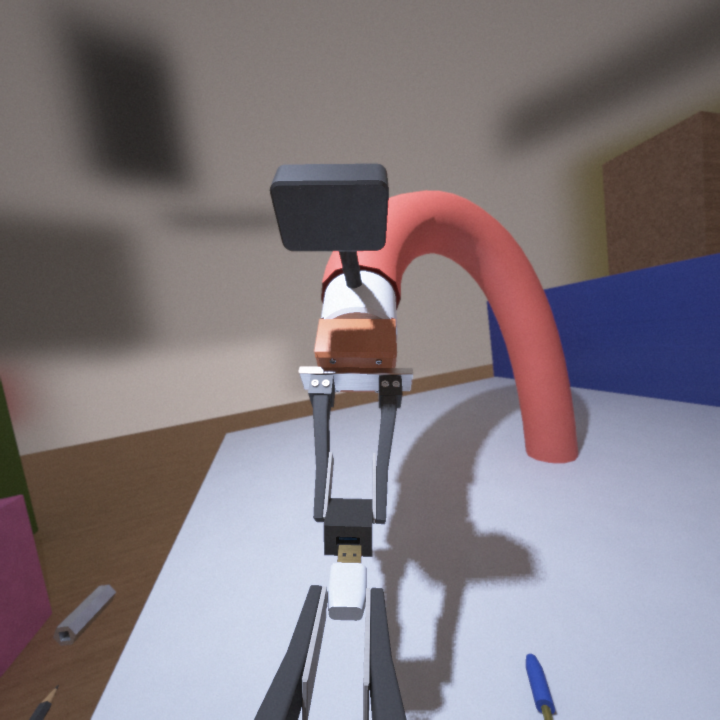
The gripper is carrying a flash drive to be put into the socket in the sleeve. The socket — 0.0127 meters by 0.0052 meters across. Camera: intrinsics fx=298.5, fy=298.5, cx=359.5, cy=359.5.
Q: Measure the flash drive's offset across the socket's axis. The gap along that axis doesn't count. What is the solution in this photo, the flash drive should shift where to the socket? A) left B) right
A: A
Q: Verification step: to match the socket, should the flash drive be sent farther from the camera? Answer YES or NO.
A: NO
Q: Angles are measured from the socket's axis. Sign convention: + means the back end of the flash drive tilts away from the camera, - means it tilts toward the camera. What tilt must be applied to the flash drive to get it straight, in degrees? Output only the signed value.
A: -9
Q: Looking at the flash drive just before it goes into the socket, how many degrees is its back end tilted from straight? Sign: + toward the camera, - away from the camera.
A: -9°
